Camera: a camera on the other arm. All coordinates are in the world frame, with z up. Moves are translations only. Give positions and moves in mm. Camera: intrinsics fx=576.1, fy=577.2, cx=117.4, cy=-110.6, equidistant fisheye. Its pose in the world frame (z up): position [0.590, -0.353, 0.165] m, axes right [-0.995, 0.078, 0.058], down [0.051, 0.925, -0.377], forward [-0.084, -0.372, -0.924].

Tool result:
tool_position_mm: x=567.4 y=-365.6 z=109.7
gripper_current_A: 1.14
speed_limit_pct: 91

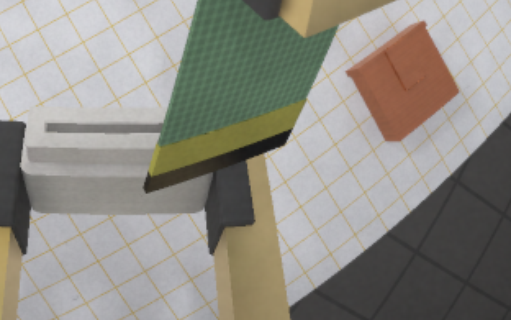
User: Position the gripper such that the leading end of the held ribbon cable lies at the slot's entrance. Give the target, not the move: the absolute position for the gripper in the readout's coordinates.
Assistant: x=579.9 y=-372.1 z=90.8
